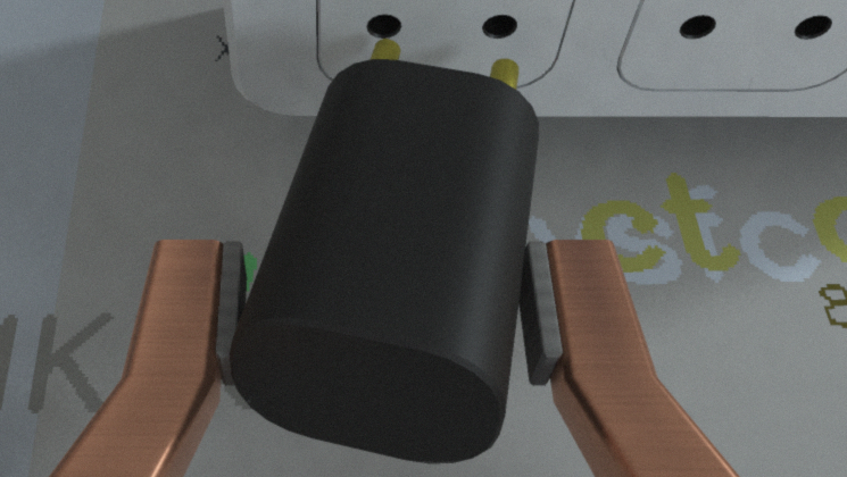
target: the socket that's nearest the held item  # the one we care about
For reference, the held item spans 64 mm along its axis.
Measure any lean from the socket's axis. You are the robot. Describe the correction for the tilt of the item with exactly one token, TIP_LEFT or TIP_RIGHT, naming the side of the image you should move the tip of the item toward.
TIP_LEFT
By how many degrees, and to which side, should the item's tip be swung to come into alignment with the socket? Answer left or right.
12 degrees, left
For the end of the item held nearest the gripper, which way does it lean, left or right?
left
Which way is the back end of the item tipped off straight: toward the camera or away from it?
The back end is tipped toward the camera.
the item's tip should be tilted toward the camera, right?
yes
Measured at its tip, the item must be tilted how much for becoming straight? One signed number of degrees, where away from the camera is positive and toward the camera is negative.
-13°
